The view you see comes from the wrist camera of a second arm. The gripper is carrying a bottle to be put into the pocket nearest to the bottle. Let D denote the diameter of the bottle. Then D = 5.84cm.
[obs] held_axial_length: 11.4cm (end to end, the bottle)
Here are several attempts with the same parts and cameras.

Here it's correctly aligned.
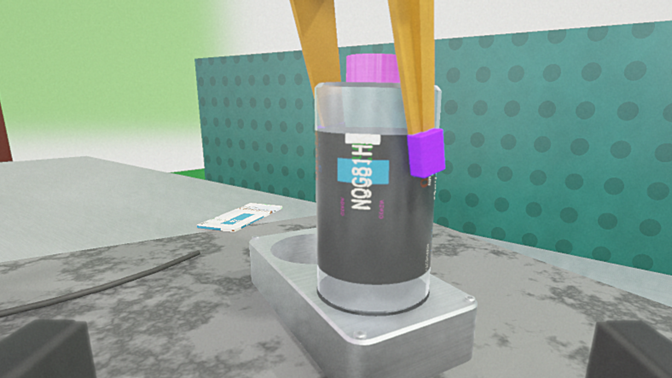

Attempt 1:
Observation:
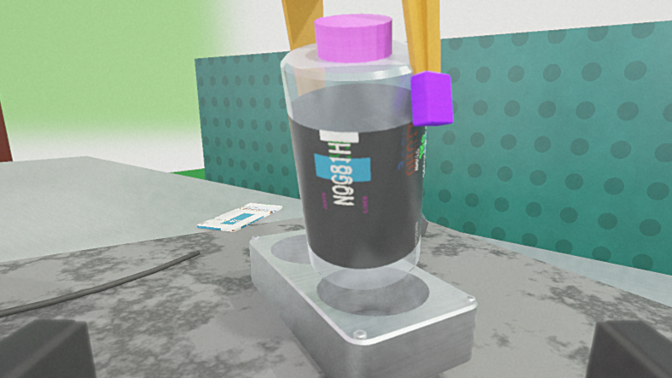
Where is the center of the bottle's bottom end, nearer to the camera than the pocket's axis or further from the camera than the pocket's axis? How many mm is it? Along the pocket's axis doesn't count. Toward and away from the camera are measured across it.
7.4 mm further
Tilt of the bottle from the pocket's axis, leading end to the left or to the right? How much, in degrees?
3° right
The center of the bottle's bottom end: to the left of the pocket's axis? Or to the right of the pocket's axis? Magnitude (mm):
4.8 mm left

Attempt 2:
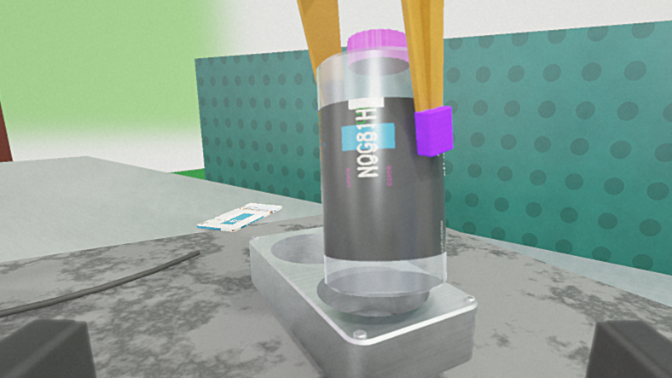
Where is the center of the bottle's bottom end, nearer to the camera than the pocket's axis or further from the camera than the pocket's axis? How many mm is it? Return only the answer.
15.6 mm nearer
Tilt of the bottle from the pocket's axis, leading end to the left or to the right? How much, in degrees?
3° right
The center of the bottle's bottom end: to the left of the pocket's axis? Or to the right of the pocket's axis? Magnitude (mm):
6.3 mm right

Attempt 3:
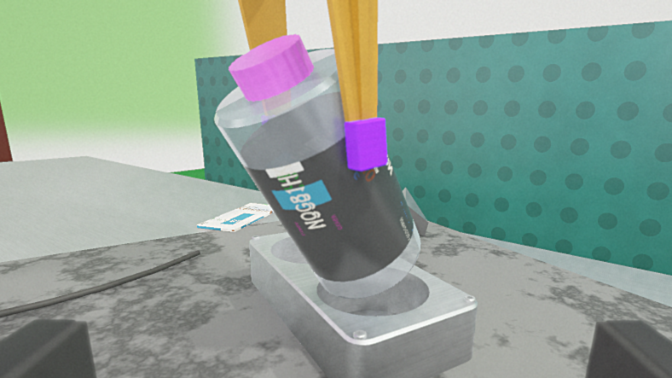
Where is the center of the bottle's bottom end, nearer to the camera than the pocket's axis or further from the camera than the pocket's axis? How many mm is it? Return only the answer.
8.2 mm further
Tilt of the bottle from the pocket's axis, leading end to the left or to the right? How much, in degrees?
21° right
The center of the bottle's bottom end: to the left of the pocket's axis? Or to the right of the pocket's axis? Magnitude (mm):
2.5 mm left

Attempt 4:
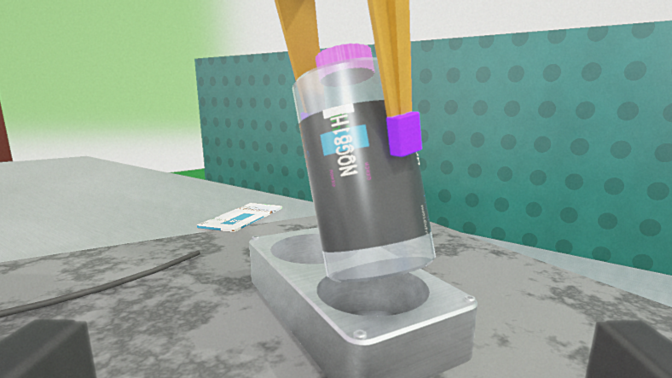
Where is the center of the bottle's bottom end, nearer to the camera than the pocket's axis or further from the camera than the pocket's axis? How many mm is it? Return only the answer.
4.4 mm further
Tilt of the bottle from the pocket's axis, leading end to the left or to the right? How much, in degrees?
12° right
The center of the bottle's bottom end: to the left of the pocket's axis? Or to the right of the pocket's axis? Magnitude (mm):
4.3 mm right

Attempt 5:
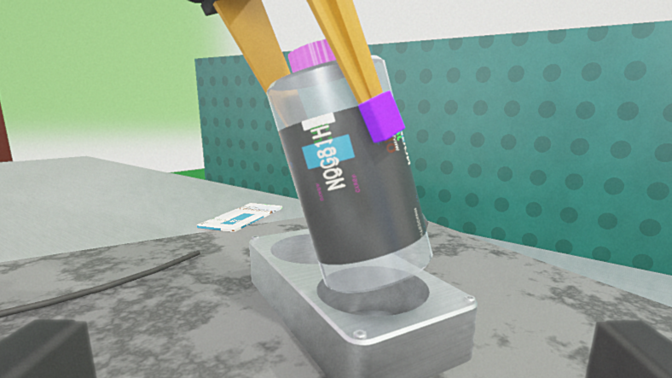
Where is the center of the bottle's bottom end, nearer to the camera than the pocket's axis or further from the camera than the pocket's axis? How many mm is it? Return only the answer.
2.2 mm further
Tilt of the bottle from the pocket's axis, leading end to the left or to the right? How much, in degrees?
16° right
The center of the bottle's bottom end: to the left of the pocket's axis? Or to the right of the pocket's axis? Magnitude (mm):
3.0 mm right

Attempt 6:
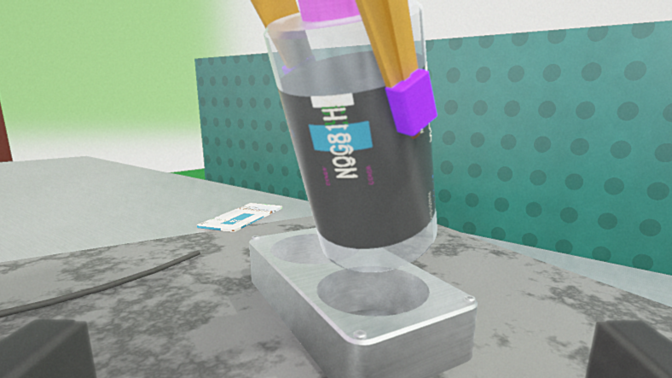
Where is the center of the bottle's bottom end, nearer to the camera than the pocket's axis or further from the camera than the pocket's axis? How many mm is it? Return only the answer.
2.4 mm nearer
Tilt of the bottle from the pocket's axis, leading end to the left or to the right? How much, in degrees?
9° right
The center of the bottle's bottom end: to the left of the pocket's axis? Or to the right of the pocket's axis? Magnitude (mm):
2.2 mm right

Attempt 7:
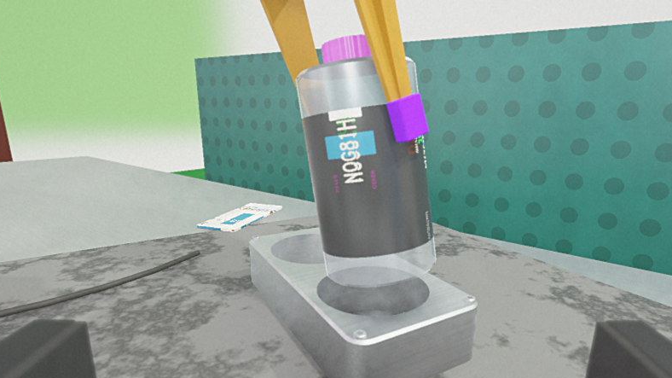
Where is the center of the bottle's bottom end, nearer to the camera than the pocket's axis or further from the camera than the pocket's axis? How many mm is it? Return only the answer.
4.6 mm further
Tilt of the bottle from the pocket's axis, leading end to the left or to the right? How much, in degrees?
9° right
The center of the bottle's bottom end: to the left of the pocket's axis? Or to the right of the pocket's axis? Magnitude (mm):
4.2 mm right
